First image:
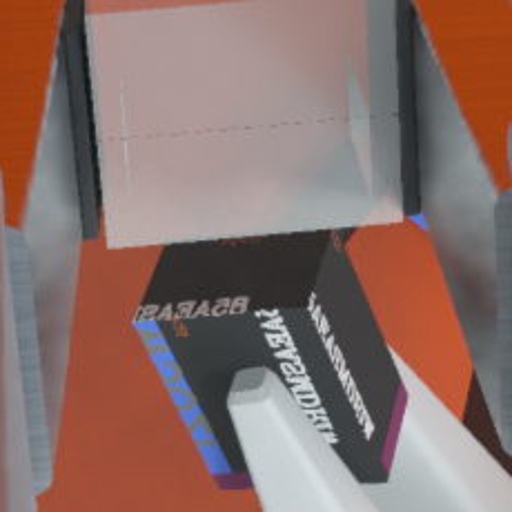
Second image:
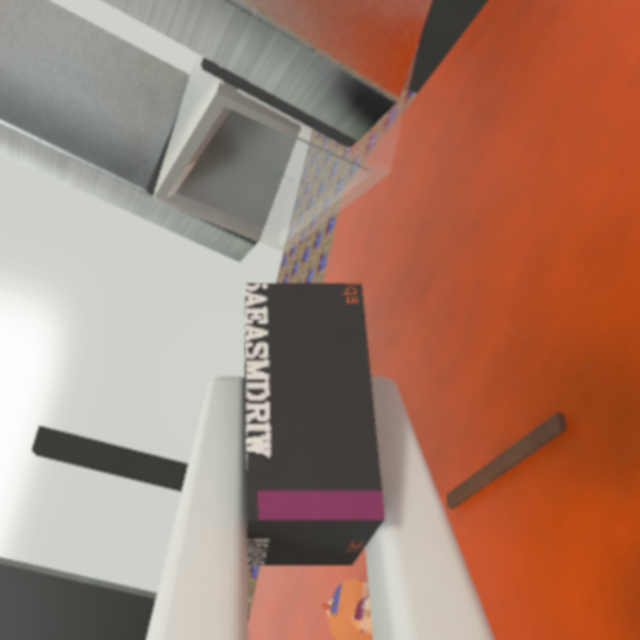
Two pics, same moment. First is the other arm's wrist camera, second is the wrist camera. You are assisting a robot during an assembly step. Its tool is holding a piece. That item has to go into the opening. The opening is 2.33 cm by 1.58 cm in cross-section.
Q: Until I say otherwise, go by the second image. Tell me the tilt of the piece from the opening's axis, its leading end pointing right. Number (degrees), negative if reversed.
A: -13
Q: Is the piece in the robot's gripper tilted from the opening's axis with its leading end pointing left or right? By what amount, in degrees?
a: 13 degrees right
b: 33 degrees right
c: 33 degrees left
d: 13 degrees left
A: d
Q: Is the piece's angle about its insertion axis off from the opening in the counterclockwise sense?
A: Yes.
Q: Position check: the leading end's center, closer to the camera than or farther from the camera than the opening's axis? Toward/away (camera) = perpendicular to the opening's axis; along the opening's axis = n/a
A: Farther
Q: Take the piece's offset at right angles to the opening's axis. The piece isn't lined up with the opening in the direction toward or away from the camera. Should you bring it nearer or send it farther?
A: Nearer
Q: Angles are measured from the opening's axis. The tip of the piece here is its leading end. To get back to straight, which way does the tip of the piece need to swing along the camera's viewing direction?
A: Toward the camera
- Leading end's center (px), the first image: [233, 271]
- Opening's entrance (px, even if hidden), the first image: [246, 186]
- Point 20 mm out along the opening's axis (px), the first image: [257, 357]
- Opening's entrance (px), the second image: [257, 187]
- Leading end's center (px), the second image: [296, 330]
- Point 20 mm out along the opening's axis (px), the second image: [217, 337]
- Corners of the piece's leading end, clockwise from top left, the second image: [245, 283], [362, 283], [337, 368], [243, 368]
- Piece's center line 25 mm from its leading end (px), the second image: [305, 526]
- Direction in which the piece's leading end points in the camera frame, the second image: [0.00, -0.90, 0.44]
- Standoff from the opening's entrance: 1.53 cm
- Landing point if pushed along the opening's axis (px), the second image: [322, 221]
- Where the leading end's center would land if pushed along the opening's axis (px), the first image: [224, 144]
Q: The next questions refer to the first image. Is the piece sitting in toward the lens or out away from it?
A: out
